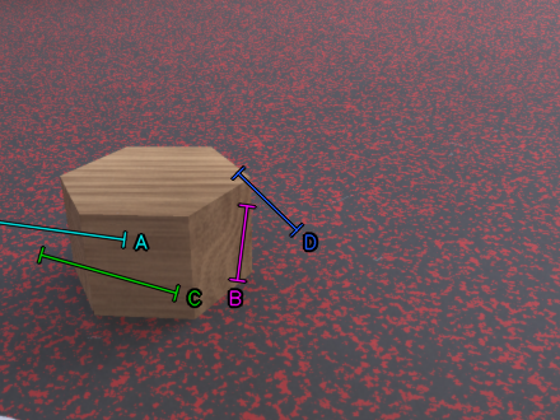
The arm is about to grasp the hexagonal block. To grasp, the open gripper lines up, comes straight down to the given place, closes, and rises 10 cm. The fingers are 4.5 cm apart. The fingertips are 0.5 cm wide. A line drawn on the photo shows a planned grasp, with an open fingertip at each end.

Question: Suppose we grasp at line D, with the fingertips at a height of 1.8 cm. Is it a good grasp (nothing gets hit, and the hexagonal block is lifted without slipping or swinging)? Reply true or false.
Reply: false
